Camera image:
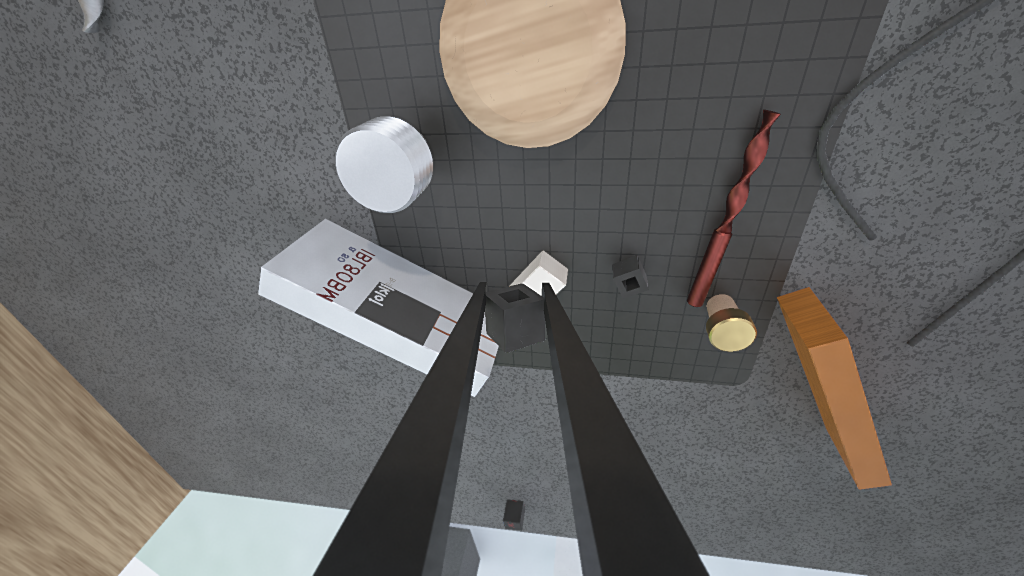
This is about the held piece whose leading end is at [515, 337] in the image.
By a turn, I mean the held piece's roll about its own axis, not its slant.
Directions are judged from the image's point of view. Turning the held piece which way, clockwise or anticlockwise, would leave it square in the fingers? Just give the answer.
Clockwise
